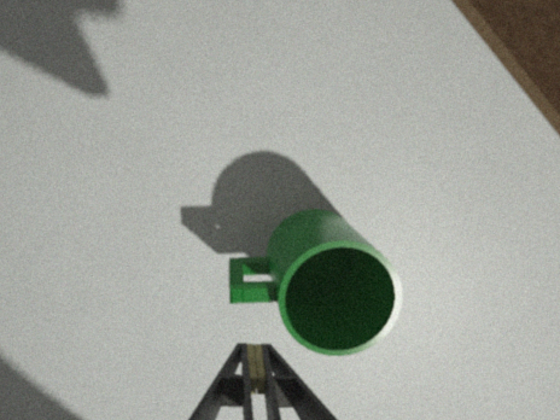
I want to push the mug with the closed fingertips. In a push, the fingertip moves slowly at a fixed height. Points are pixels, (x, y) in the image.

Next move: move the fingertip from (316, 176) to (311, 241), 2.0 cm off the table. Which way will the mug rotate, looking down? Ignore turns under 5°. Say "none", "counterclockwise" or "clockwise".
none
